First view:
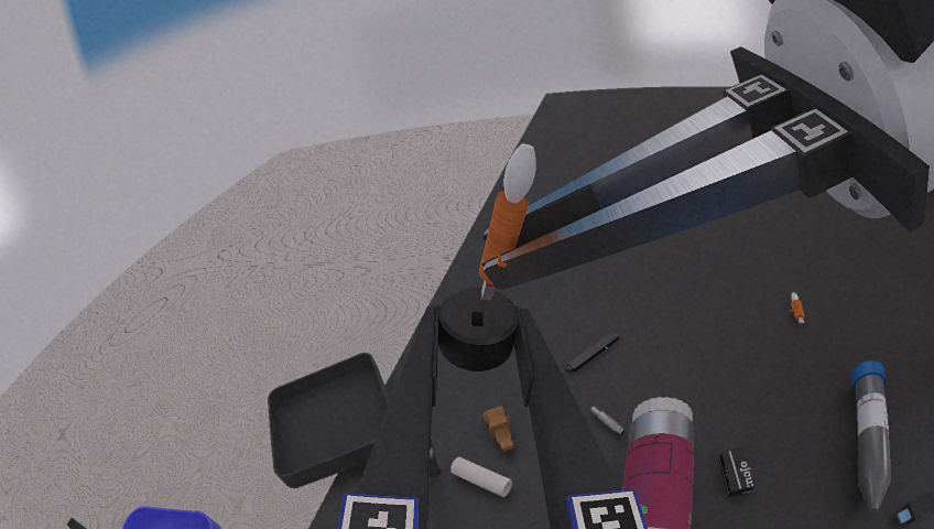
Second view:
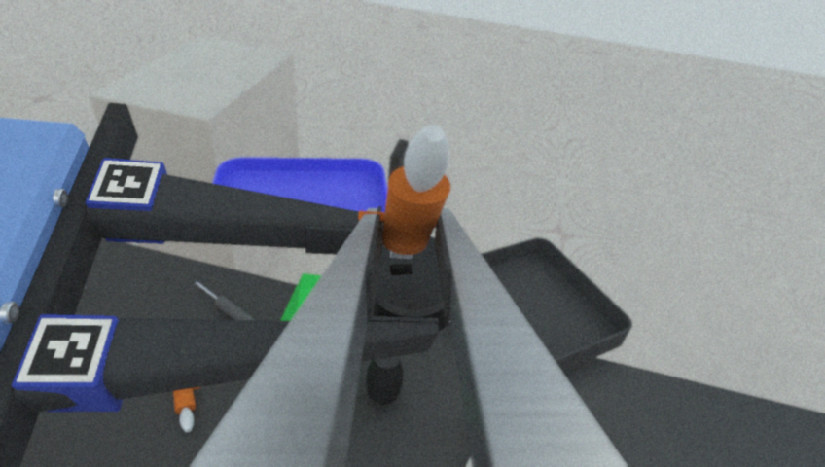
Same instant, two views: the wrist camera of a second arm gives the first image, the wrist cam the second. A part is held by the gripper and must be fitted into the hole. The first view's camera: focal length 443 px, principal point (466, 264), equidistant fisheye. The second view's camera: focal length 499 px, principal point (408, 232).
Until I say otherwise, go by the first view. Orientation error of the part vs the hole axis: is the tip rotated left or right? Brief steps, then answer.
Tip at (486, 295)
50 mm back along its center line: (526, 149)
If it were straight, that would be at (501, 153)
The difference has a component of 25.4 px right
At about 3.74 px/mm, that's 25.4 / 3.74 = 6.8 mm
Its back end leans asin(6.8 / 50) = 8° that way, so its tip points left
Final answer: Left

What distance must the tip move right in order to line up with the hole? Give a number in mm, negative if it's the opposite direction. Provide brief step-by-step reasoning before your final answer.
Tip at (486, 295), hole at (477, 318)
Gap along the axis ≈ 11.3 mm
Pushed straight in, it lands at (483, 319)
Its miss has a component of 6.0 px right
Scale that way ≈ 2.92 px/mm
Offset = 6.0 / 2.92 = 2.1 mm
Final answer: -2.1

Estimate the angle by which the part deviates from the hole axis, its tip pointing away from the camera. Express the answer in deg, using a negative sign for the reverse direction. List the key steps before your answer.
If it were straight, the part would be seen about 47° from end-on
It's seen about 55° from end-on
Its back end leans 55 - 47 = 8° farther from the camera, so its tip points closer to the camera
Final answer: -8
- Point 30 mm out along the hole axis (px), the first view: (484, 248)
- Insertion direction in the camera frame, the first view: [-0.05, 0.77, 0.63]
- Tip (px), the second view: (401, 253)
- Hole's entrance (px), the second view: (401, 268)
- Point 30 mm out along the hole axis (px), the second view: (400, 203)
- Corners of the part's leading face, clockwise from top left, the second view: (390, 247), (411, 249), (411, 259), (390, 258)
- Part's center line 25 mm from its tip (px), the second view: (413, 206)
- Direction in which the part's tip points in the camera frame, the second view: [-0.13, 0.45, 0.88]
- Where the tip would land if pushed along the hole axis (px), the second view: (401, 275)

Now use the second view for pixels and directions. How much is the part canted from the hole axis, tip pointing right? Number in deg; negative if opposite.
-7

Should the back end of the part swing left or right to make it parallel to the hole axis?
Left
